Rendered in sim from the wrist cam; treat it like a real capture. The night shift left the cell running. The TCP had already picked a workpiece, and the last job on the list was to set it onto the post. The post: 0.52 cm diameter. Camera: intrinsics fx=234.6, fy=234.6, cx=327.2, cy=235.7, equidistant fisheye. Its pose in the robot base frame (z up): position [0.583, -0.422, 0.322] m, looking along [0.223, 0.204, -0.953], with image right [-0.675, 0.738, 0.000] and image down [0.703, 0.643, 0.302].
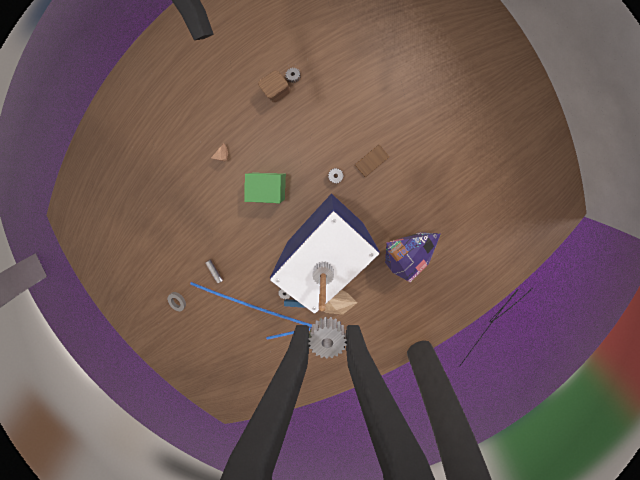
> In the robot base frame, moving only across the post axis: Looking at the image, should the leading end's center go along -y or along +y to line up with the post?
+y

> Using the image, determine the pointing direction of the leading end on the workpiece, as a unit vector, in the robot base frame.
[0.16, 0.16, -0.97]

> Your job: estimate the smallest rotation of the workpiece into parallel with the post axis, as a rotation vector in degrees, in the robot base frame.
[-9, 9, 0]

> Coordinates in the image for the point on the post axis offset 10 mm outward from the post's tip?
(321, 317)

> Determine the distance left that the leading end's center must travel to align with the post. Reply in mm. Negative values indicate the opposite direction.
3.8

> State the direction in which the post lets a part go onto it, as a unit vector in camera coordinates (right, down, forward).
[0.00, -0.30, 0.95]

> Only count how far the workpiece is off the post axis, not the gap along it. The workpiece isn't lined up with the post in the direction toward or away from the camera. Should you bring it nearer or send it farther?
Farther

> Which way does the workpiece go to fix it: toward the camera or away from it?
Away from the camera, 9.7 mm.

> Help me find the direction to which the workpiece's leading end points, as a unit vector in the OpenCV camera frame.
[0.01, -0.08, 1.00]

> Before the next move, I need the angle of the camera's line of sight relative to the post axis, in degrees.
36

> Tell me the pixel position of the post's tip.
(321, 309)

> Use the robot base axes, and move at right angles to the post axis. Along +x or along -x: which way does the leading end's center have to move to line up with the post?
+x

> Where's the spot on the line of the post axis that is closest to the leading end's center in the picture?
(320, 344)

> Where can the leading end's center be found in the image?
(327, 332)

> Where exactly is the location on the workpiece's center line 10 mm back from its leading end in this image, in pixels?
(327, 341)

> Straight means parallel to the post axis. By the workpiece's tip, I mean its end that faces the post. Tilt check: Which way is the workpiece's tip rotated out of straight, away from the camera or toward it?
The tip is rotated 13° away from the camera.

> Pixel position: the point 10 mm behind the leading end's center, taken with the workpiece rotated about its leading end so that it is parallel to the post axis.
(327, 344)

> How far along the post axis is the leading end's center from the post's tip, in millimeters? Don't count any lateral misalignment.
36.5 mm

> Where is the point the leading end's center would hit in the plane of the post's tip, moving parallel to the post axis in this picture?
(327, 298)
